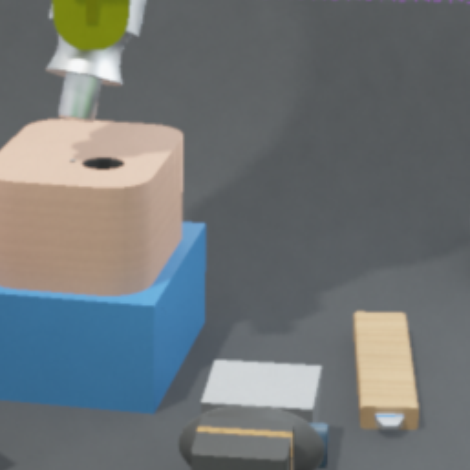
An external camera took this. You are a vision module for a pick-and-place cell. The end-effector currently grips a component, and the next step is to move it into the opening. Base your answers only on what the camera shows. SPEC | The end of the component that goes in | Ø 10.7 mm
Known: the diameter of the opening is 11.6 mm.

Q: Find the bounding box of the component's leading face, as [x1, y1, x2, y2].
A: [58, 115, 93, 122]

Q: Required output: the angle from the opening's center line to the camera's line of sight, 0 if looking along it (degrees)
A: 73 degrees

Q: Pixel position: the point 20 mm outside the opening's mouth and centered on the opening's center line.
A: [102, 97]

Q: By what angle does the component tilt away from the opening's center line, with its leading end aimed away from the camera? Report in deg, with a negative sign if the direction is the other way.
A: -21

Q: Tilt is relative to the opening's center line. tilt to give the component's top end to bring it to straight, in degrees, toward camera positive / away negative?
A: +21°

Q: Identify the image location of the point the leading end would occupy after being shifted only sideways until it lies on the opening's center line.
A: [103, 119]

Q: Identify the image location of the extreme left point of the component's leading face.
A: [58, 115]

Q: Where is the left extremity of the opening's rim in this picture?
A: [83, 163]

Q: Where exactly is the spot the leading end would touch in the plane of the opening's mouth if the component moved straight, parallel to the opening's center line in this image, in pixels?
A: [76, 163]

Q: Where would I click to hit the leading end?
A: [75, 119]

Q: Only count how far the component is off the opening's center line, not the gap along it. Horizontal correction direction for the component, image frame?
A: right

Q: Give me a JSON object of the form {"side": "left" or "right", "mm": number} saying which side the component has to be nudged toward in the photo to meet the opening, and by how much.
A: {"side": "right", "mm": 8}

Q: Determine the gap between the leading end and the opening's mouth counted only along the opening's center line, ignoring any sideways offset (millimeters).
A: 13 mm

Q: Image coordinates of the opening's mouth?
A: [103, 163]

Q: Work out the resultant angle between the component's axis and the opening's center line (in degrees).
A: 24 degrees
